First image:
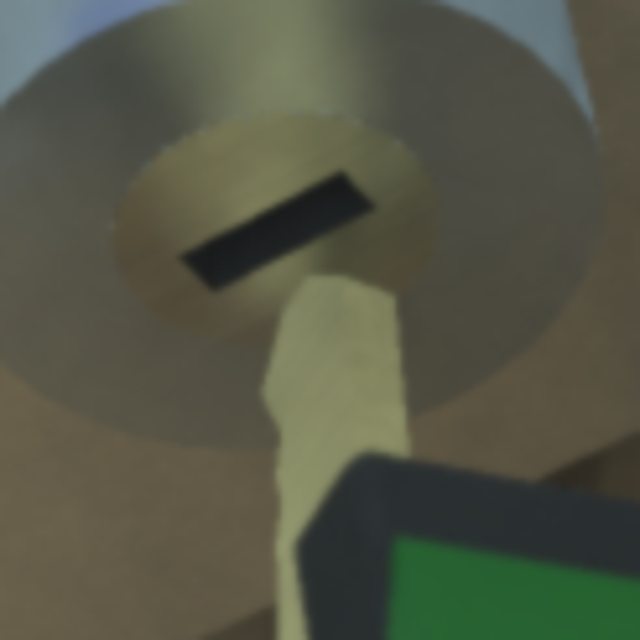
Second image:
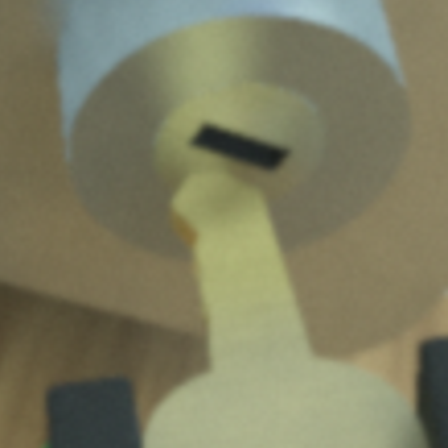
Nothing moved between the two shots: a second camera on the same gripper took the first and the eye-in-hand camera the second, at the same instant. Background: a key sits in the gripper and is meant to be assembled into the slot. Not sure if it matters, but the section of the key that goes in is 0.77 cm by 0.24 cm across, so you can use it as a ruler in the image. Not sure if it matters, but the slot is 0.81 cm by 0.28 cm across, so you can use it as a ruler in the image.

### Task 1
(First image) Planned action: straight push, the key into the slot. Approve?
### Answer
Not yet. Tilt the key's rear end 3.1° right and 6.6° farther from the camera, pivoting on its tip. Turn it 29.4° clockwise, as seen from its rear end. Shift the key 1.4 mm left and 4.3 mm closer to the camera. Then slide it straight in.
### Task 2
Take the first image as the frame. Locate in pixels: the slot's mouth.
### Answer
(276, 231)
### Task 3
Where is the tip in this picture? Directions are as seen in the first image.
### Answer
(321, 303)
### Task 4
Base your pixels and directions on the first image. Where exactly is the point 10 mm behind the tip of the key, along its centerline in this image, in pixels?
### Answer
(331, 465)
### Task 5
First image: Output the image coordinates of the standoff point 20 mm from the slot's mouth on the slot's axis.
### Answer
(329, 611)
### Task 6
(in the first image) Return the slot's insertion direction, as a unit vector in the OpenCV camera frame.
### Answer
[-0.07, -0.71, 0.71]
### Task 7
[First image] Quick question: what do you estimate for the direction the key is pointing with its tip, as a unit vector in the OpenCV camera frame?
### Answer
[0.01, -0.63, 0.78]
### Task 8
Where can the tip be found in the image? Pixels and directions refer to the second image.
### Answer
(205, 184)
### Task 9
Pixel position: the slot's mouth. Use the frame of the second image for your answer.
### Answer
(239, 147)
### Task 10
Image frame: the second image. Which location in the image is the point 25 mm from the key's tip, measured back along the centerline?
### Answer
(270, 416)
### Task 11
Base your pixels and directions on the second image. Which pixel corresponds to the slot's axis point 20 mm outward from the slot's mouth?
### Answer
(276, 348)
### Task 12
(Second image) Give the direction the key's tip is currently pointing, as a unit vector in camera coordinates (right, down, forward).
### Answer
[-0.16, -0.62, 0.77]
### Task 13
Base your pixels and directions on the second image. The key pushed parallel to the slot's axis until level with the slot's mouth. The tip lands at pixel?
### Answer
(204, 181)
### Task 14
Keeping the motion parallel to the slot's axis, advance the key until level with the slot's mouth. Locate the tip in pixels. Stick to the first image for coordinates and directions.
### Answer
(320, 297)
